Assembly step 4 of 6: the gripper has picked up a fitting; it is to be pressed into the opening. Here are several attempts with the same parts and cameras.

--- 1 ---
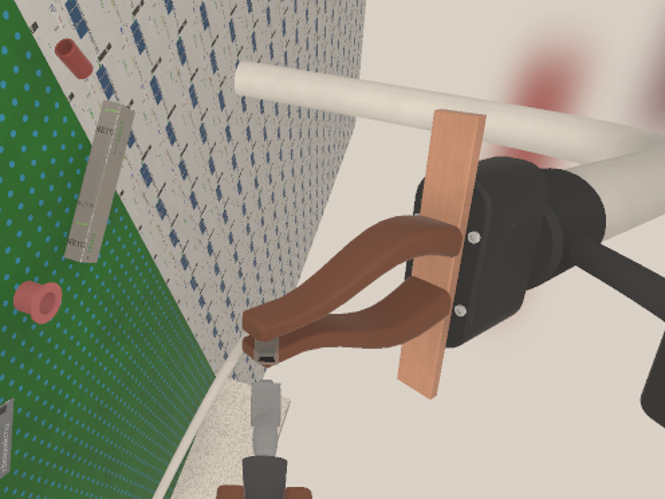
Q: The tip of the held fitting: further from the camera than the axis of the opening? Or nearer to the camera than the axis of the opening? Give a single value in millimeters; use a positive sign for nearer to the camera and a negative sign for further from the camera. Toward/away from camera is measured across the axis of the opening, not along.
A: 0.0
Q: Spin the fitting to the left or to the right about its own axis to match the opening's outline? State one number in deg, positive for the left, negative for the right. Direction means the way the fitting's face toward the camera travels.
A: 0
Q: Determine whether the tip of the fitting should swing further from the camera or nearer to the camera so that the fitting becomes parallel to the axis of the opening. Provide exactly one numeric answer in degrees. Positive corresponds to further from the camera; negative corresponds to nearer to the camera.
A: 0
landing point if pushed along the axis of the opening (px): (266, 359)
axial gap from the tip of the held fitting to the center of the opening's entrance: 10.9 mm

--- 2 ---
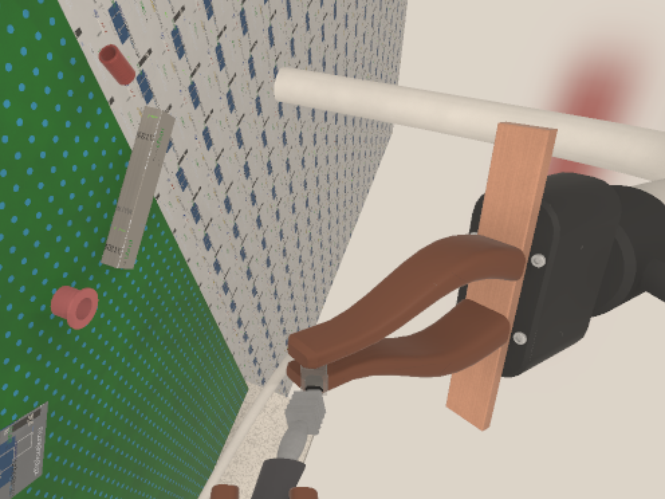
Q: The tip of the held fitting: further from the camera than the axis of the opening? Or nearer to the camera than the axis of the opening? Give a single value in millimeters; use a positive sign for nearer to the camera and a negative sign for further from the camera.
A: 0.0
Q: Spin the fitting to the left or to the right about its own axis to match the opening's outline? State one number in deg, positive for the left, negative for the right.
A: -15
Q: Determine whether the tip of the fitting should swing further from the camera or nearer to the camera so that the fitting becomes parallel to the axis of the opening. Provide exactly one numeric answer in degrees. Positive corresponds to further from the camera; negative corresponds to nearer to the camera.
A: -3
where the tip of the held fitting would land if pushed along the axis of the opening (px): (314, 388)
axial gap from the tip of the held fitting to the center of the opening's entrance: 1.2 mm

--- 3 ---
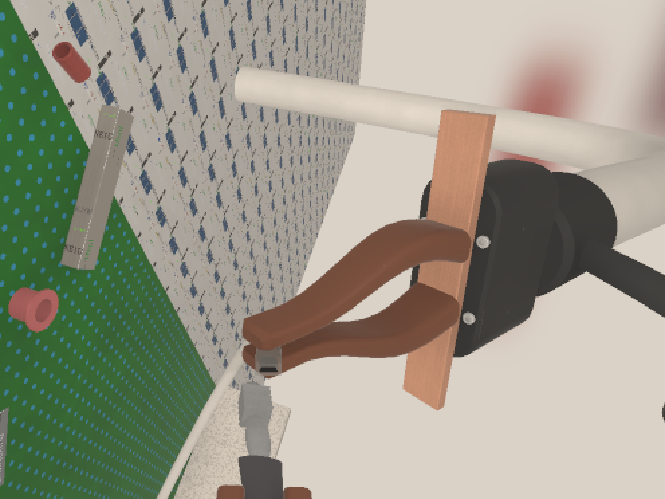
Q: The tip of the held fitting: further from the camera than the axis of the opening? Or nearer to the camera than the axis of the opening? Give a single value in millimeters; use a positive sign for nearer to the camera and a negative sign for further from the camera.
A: -3.1
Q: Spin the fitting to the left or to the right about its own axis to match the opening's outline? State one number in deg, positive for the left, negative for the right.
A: 11
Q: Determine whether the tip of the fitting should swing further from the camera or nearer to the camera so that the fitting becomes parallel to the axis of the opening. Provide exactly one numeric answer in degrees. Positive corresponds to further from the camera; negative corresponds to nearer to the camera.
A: -1
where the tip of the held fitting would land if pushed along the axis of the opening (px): (253, 377)
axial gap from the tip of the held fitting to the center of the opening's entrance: 3.1 mm

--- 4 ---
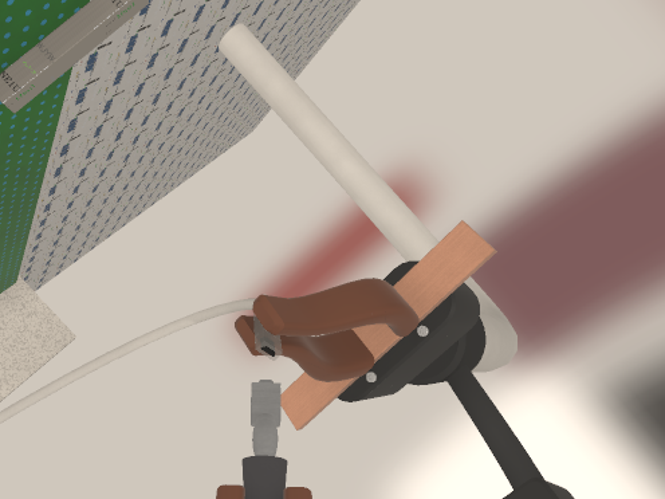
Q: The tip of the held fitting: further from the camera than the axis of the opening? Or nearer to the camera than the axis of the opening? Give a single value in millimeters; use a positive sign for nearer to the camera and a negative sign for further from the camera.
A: -0.2
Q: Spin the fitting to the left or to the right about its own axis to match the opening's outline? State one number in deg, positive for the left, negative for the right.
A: -38
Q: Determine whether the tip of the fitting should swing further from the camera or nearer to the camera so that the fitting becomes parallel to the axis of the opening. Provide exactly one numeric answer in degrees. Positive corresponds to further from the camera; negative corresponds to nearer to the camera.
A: -3
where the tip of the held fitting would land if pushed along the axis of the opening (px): (263, 352)
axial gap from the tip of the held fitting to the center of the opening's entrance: 13.8 mm
